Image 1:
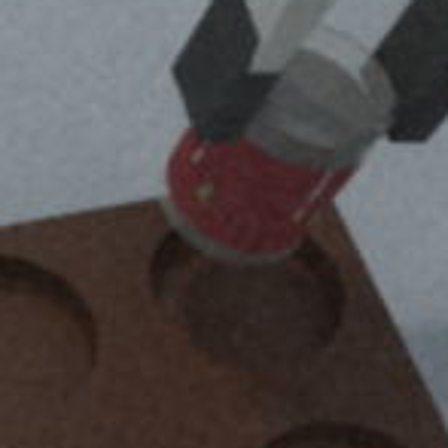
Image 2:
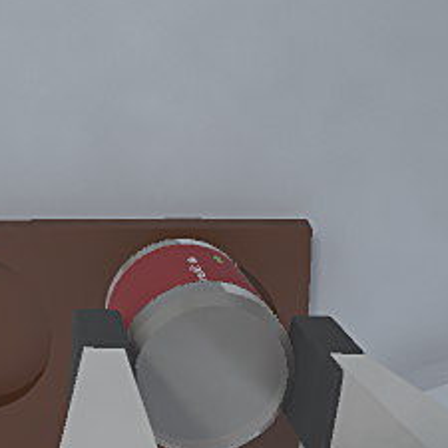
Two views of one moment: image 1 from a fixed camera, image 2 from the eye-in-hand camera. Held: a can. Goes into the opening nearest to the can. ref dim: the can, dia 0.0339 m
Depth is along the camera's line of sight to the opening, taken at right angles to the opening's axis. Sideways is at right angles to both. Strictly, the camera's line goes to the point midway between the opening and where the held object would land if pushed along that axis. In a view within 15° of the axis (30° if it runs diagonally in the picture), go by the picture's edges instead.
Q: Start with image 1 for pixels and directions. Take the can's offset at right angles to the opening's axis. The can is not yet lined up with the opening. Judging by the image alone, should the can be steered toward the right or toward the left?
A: Toward the right
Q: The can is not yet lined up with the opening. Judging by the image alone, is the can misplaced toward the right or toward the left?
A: Toward the left
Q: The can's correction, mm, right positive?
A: 12 mm
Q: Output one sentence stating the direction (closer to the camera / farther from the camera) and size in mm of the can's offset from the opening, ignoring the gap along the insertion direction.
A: The can is 7 mm farther from the camera.
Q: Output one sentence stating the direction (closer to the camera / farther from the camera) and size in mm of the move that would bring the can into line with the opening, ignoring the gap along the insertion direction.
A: Move it 7 mm closer to the camera.
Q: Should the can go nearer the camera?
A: Yes
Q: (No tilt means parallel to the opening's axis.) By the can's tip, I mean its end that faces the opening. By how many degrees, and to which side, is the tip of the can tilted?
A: 7.4° to the left
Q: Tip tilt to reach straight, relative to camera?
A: 6.1° away from the camera.
